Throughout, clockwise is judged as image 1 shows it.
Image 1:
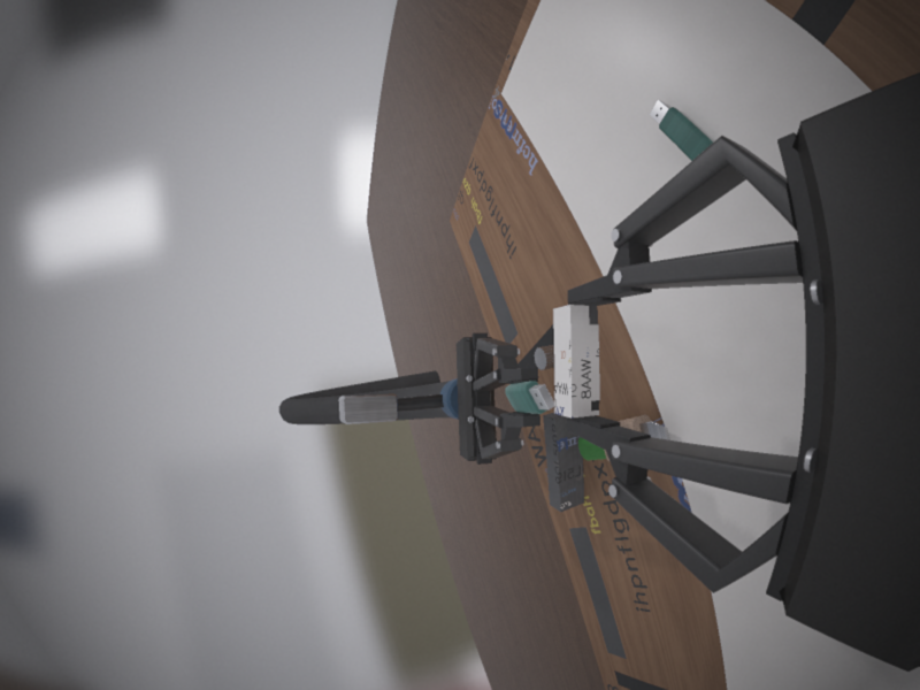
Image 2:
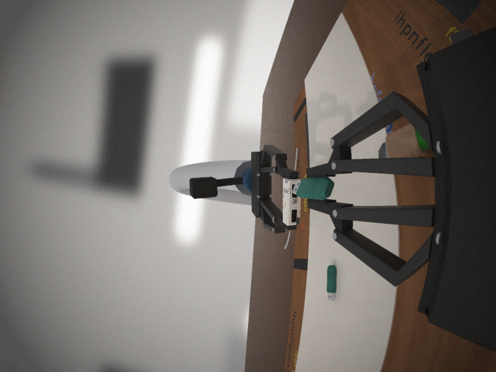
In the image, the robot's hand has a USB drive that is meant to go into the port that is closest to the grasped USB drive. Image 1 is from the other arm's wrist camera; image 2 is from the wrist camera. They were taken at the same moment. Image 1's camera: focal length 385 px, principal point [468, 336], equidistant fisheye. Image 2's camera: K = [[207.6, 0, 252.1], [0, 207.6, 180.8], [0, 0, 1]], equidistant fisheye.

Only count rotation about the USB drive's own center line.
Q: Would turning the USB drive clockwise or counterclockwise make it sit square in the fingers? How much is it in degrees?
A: 27° clockwise
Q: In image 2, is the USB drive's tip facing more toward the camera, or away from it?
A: Away
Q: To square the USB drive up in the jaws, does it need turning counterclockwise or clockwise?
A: Clockwise
